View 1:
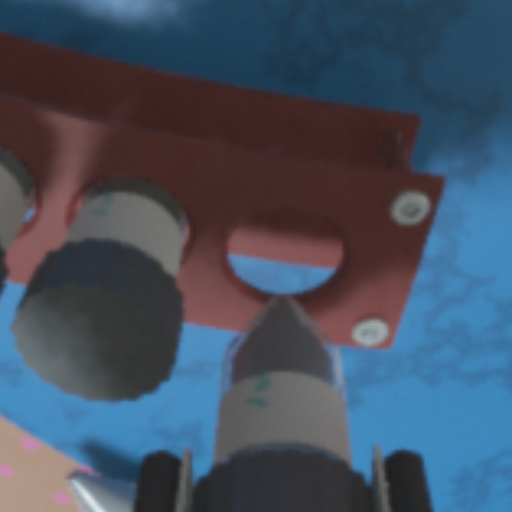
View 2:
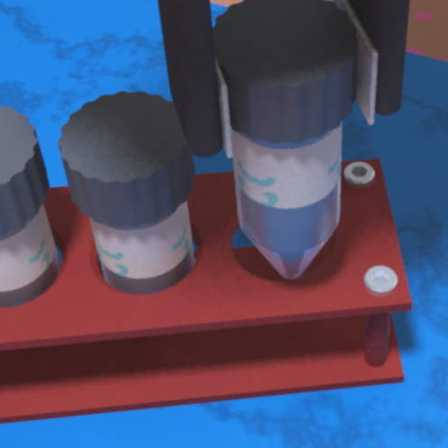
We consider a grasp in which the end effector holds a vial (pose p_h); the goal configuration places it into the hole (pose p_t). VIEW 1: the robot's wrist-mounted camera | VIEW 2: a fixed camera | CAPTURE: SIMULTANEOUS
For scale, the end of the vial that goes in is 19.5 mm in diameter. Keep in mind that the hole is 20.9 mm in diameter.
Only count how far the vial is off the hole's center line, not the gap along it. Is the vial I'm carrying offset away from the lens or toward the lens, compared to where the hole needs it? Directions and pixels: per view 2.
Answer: It's offset toward the lens.
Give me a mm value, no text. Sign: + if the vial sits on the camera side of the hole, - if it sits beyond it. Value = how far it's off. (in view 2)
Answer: 9.8
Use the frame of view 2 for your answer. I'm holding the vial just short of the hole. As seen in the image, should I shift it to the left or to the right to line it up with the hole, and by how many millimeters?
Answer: To the left, 1.9 mm
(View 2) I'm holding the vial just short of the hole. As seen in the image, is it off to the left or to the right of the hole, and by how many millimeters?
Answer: To the right, 1.9 mm
